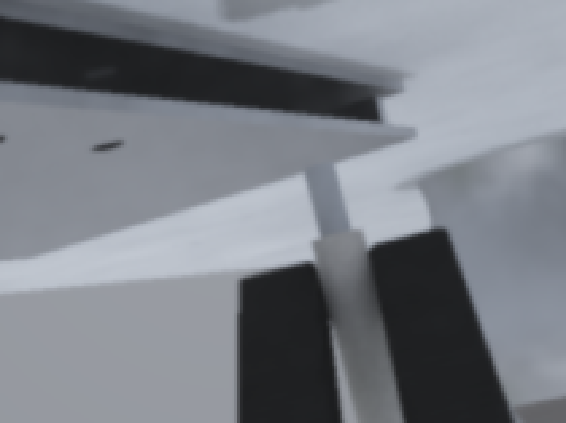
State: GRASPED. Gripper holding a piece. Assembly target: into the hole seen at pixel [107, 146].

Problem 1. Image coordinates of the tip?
(318, 166)

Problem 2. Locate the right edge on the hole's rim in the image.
(124, 142)

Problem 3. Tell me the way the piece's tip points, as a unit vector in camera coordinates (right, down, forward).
[-0.24, -0.95, 0.18]

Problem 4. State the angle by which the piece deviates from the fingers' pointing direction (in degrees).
57

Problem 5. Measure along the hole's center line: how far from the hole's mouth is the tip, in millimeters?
7.6 mm

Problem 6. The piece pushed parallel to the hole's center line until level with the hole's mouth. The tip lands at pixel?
(302, 102)

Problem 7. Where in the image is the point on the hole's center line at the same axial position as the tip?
(122, 212)

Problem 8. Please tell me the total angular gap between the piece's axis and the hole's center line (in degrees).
0
